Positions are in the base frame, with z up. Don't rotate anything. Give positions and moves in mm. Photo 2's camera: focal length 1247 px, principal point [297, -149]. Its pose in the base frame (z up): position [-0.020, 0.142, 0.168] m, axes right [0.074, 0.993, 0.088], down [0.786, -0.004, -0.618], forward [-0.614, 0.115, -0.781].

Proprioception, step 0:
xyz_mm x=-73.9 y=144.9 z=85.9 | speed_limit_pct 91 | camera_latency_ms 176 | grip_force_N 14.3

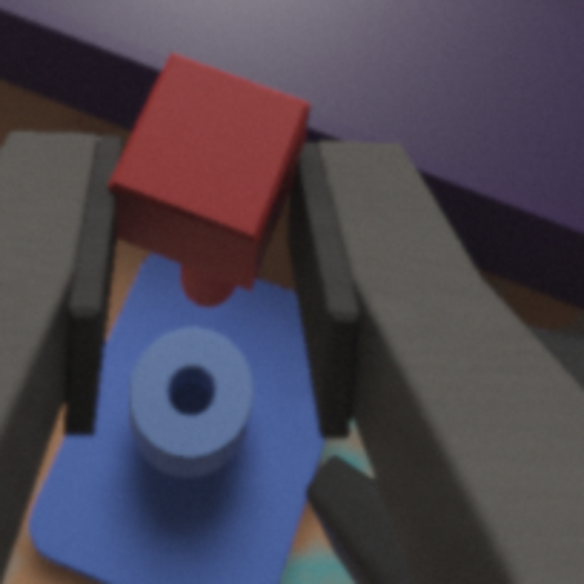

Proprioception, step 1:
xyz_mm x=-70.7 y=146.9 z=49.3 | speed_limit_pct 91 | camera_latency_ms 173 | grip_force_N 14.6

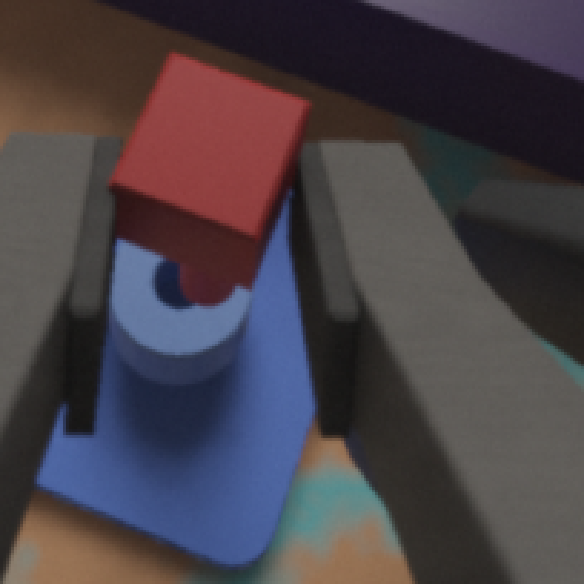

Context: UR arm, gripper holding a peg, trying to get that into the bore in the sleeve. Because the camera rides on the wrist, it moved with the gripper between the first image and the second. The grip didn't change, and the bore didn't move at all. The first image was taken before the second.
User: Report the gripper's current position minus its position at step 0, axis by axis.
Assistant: x=3.2 y=2.0 z=-36.6
